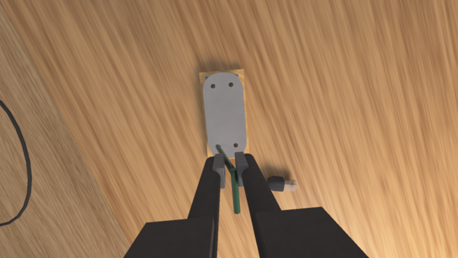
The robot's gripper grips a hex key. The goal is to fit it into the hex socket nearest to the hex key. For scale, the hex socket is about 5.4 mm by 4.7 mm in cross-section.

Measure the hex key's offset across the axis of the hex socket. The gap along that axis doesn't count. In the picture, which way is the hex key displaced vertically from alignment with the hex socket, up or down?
Up

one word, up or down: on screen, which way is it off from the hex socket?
up

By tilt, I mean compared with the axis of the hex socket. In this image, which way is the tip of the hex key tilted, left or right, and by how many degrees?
Left, 10.0 degrees

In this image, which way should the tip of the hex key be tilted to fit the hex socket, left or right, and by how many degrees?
Right, 10.0 degrees
